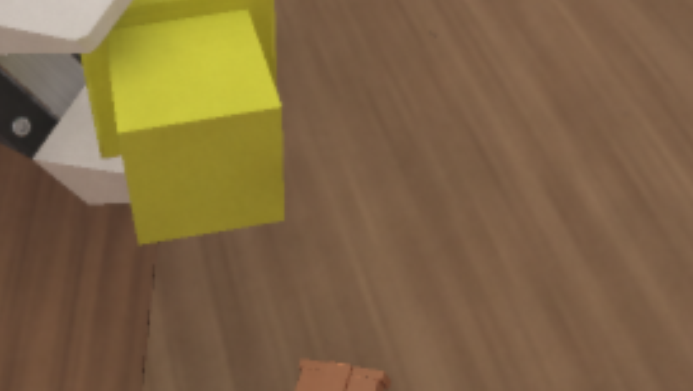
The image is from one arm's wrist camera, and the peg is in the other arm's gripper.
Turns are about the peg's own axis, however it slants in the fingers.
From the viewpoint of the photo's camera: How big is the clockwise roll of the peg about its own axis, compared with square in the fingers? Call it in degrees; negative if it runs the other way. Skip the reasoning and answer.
31
